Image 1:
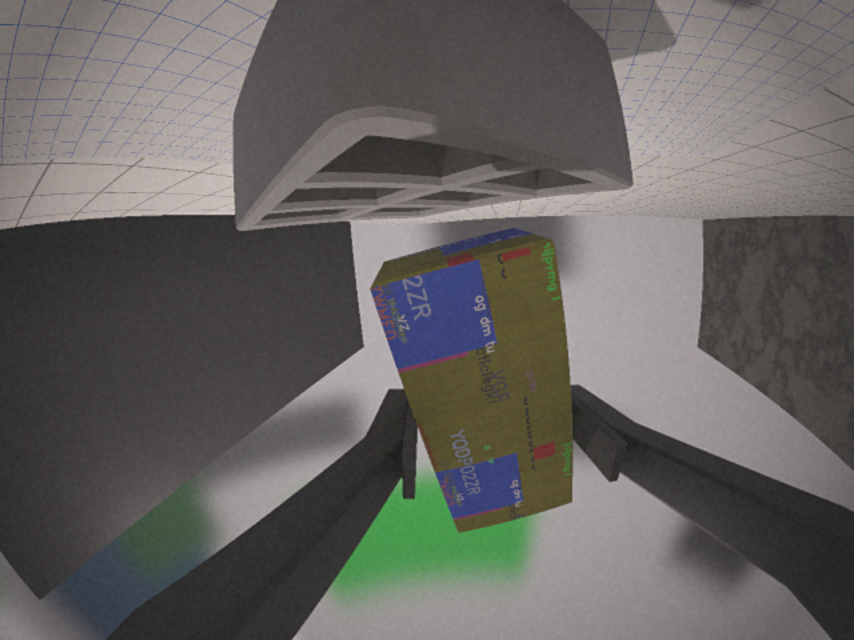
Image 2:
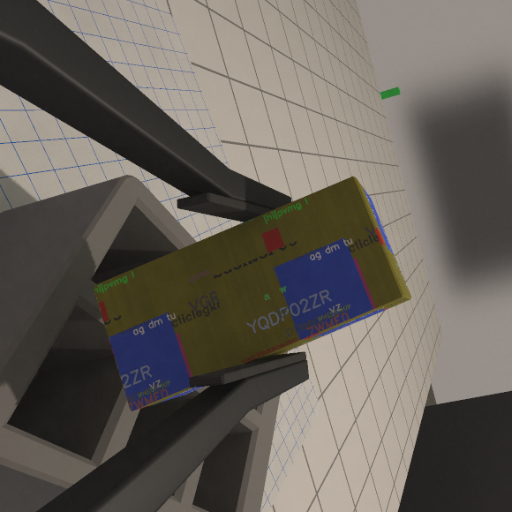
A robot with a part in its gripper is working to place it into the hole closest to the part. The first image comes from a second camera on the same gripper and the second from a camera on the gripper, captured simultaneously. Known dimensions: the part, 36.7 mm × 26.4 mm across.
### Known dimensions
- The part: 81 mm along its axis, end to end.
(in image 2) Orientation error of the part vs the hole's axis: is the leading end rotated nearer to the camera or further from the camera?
Nearer
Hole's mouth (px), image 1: [417, 167]

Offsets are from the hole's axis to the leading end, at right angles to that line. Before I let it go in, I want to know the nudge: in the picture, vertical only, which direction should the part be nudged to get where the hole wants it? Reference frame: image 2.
Down
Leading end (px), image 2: [141, 344]

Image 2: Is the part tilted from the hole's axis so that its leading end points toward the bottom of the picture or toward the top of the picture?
Down
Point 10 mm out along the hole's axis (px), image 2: [116, 373]

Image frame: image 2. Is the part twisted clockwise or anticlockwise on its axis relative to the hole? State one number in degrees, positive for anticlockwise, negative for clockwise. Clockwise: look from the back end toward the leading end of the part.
37.2

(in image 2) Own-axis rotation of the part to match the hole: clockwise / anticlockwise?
Clockwise
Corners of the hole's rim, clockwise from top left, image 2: [81, 303], [143, 348], [96, 459], [13, 422]
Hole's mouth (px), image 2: [88, 379]
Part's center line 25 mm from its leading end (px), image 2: [217, 312]
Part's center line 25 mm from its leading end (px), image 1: [478, 348]
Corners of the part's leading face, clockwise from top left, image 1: [383, 261], [513, 227], [549, 238], [372, 284]
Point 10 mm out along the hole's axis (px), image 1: [421, 210]
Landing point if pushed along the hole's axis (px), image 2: [87, 357]
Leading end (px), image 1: [454, 250]
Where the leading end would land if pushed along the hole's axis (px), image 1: [447, 165]

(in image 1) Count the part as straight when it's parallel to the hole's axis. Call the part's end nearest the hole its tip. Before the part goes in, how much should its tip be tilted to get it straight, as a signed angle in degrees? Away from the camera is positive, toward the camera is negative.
+8.3°

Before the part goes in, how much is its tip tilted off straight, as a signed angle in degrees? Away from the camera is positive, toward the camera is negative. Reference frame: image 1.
-8.3°

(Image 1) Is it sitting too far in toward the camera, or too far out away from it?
Too far out away from it
